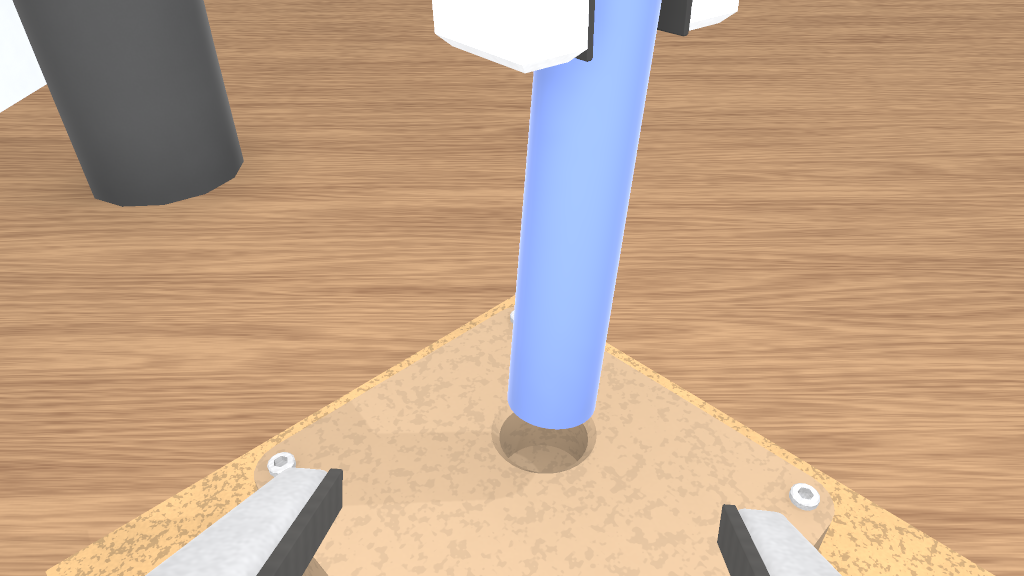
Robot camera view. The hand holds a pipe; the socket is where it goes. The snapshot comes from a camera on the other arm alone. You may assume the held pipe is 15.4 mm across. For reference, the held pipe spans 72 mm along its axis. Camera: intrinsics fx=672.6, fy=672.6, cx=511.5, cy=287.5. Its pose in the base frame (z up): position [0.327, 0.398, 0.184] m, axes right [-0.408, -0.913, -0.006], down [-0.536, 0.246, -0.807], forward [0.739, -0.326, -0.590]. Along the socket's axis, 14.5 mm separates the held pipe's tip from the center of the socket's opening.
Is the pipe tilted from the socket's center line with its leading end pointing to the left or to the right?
Left
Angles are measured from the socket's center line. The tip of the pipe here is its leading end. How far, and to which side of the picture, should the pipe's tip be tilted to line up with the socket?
4° to the right
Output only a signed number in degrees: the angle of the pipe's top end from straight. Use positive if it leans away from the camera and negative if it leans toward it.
7
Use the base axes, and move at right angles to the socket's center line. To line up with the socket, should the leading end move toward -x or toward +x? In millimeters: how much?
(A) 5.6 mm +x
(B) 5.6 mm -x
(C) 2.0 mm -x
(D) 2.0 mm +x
A
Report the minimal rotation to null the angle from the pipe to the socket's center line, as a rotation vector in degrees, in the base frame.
[-7, -4, 0]
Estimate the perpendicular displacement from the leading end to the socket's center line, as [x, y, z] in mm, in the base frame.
[5.6, -1.6, 0.0]
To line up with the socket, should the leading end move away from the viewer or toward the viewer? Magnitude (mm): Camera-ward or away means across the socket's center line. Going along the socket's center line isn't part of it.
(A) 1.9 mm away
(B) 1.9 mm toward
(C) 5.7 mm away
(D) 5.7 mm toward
C
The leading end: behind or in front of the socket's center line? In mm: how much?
In front, 5.7 mm
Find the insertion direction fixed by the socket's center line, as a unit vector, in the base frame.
[0.00, 0.00, -1.00]
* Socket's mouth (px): (543, 431)
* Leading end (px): (551, 399)
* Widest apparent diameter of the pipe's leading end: 88 px
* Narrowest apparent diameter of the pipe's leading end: 55 px
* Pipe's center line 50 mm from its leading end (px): (586, 114)
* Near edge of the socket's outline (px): (542, 466)
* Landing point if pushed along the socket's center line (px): (549, 454)
